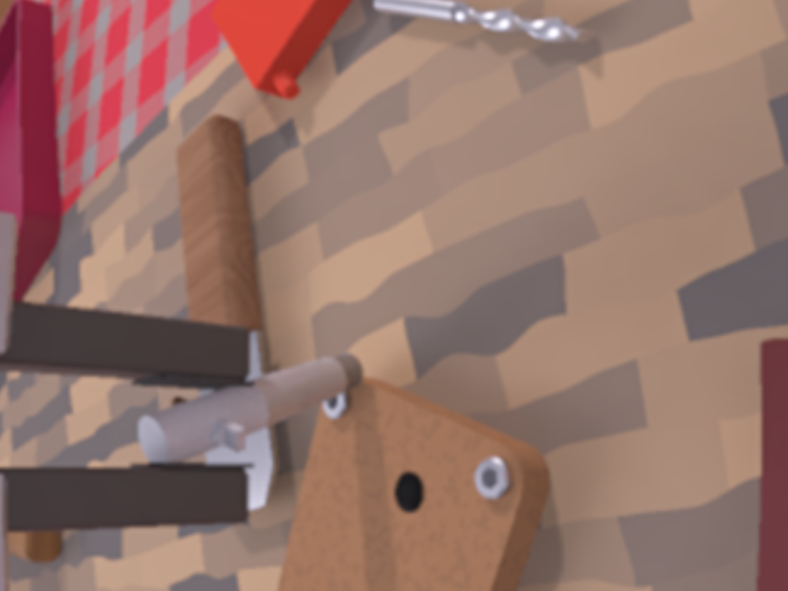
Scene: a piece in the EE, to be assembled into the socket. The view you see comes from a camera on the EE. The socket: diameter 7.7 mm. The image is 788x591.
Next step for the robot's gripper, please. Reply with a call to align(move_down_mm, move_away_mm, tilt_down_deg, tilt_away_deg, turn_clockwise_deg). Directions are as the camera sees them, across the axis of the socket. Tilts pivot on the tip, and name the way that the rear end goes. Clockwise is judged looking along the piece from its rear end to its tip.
align(22.1, -14.7, -20, 2, 0)

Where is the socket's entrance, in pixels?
(409, 492)

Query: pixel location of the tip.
(351, 369)

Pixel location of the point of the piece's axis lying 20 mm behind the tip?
(271, 398)

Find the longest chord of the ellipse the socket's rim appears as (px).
43

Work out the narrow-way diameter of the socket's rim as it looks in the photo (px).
31

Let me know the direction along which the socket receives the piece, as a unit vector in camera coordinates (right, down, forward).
[0.73, 0.00, 0.68]

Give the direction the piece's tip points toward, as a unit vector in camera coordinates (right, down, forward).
[0.69, -0.33, 0.64]

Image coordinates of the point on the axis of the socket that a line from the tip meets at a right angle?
(400, 492)

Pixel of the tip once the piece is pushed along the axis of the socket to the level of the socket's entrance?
(360, 370)

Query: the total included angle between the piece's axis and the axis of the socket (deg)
20
